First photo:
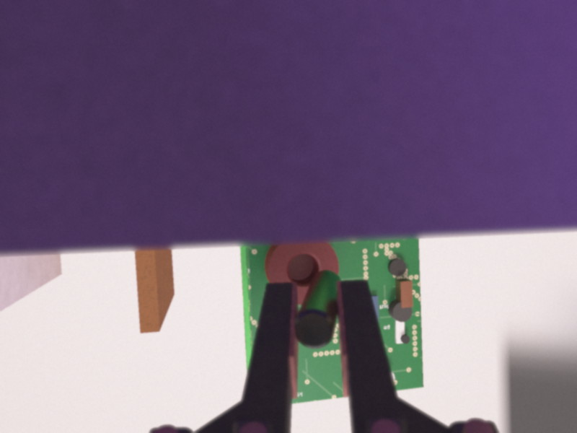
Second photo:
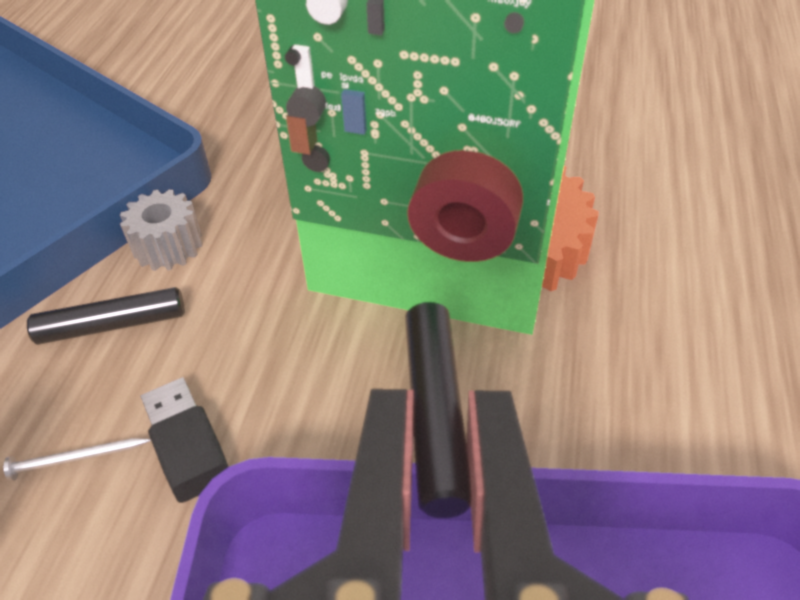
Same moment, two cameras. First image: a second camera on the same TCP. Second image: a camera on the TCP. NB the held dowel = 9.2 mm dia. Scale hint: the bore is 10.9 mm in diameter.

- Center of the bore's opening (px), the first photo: (304, 269)
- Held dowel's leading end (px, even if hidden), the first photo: (326, 284)
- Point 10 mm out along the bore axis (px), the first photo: (310, 274)
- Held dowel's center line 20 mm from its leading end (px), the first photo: (321, 302)
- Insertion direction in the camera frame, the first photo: [-0.18, -0.06, 0.98]
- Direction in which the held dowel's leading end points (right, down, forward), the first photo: [0.13, -0.10, 0.99]
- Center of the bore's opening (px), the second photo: (460, 222)
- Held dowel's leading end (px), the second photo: (427, 313)
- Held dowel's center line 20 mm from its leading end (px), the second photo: (435, 394)
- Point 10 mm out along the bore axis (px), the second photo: (450, 253)
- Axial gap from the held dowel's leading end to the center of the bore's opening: 27.8 mm
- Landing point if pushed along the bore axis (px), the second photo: (456, 222)
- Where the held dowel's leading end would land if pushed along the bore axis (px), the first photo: (306, 269)
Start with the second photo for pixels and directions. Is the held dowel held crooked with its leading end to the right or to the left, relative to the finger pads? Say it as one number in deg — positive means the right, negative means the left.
-5
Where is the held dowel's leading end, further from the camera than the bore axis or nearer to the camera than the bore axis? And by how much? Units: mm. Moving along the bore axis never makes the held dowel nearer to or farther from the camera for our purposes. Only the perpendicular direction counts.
0.2 mm further
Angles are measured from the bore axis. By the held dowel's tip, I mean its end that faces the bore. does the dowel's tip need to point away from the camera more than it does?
no
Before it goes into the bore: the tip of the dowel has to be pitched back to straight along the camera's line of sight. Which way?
Toward the lens
